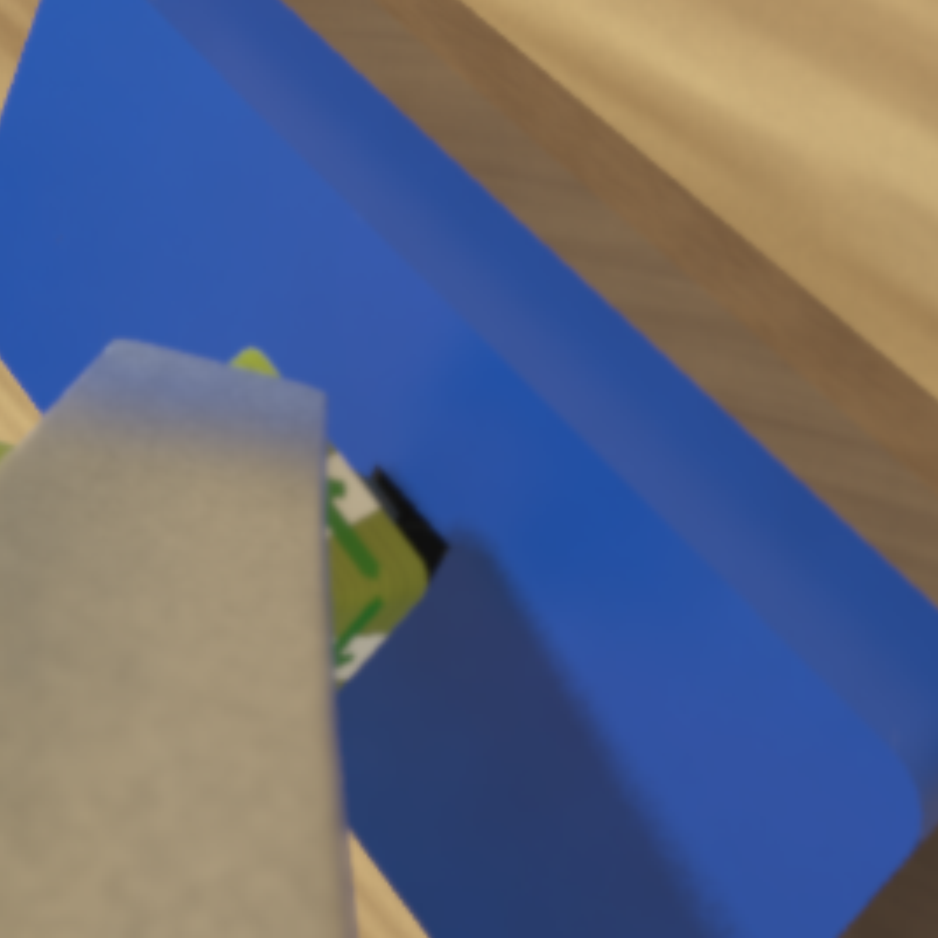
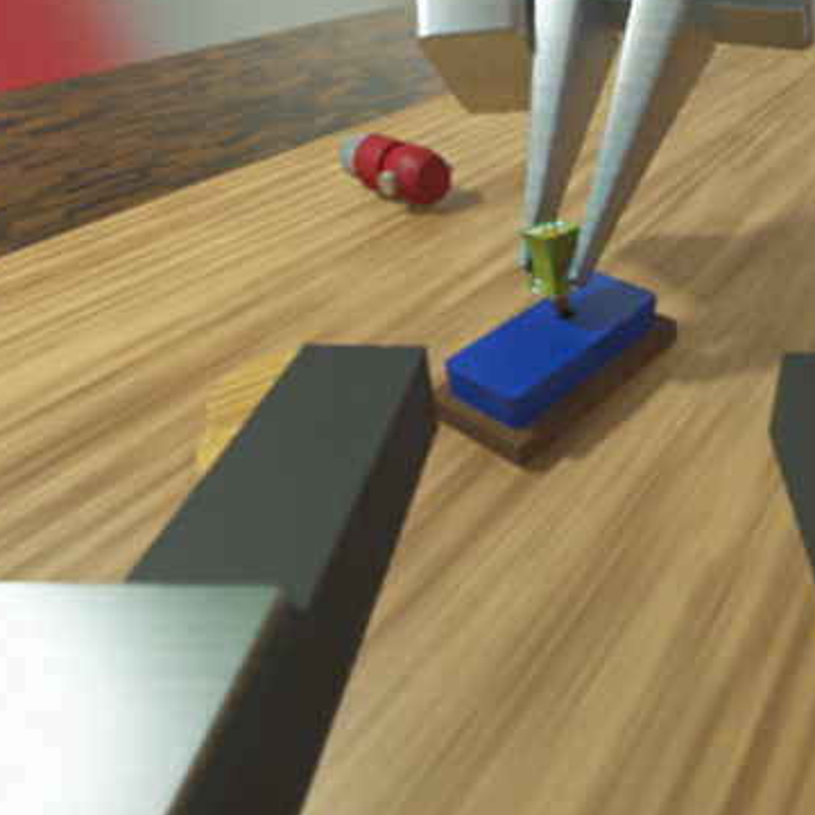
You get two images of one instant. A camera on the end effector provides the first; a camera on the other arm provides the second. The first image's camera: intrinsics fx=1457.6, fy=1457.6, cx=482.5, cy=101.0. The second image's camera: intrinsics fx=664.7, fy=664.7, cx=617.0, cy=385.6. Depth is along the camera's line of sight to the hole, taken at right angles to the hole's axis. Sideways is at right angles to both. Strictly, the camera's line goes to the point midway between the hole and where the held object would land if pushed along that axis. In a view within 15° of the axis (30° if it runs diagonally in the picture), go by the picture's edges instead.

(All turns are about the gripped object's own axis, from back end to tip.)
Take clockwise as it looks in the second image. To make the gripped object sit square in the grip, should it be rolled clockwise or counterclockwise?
Counterclockwise

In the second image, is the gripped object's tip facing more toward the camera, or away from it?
Away
